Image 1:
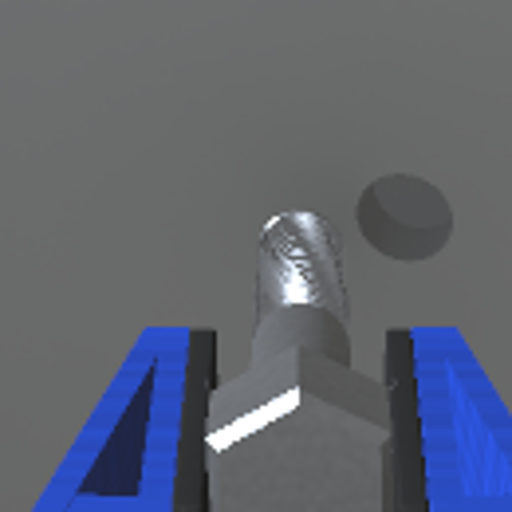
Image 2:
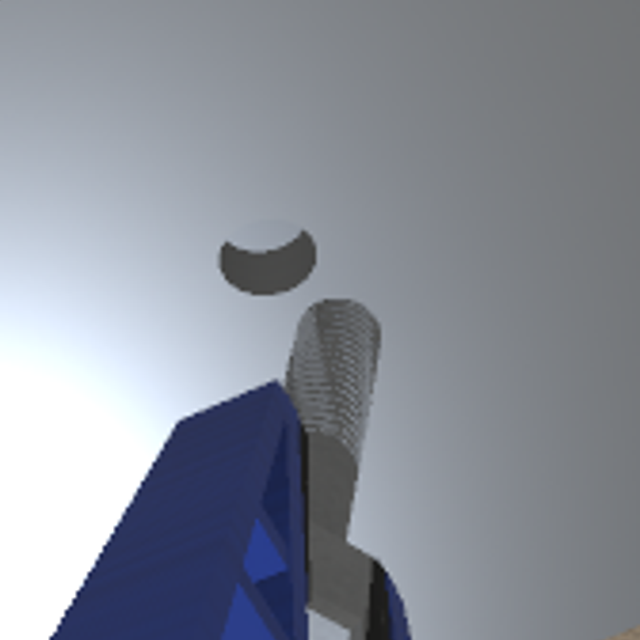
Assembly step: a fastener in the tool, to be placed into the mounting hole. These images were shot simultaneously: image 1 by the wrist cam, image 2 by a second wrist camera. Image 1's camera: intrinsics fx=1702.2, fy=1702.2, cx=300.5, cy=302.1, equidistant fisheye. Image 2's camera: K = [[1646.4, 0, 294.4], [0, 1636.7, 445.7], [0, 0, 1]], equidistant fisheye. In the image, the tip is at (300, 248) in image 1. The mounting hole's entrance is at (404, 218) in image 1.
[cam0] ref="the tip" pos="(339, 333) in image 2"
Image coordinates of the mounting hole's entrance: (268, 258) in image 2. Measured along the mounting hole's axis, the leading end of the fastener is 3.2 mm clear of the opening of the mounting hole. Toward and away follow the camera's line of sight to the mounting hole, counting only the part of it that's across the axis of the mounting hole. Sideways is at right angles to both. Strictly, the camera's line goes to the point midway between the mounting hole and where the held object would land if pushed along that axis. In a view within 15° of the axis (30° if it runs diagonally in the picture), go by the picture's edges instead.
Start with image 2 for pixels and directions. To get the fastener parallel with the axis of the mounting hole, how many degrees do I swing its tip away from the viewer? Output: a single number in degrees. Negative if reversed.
-11.9
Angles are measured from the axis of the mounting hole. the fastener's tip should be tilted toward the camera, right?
yes
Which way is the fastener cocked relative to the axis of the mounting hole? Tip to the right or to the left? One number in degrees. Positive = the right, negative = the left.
12.0
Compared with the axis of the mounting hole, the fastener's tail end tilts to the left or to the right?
left
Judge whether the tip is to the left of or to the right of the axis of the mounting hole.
right
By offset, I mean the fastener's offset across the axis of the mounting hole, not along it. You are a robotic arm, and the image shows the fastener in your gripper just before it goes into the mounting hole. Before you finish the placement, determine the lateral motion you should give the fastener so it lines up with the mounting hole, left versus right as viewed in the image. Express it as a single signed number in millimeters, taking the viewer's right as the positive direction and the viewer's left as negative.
-5 mm
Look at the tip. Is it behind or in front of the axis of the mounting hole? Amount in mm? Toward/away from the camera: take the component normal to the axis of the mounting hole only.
behind, 8 mm
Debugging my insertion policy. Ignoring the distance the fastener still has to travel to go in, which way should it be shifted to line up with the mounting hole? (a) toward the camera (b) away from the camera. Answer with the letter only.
a
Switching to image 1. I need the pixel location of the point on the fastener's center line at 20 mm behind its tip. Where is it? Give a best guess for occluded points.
(300, 340)
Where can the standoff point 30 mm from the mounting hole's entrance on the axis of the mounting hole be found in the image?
(322, 399)
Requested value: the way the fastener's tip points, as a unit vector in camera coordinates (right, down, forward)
[0.00, -0.40, 0.92]
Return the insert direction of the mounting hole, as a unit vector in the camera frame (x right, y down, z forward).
[0.26, -0.50, 0.83]
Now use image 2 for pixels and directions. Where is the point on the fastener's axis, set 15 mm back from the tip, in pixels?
(320, 424)
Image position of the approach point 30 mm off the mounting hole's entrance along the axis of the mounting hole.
(303, 500)
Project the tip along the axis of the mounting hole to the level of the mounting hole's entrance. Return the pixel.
(335, 310)
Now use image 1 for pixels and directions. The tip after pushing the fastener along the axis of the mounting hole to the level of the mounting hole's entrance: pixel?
(309, 232)
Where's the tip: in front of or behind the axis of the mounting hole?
behind
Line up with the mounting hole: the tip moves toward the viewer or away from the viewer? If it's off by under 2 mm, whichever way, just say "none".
toward
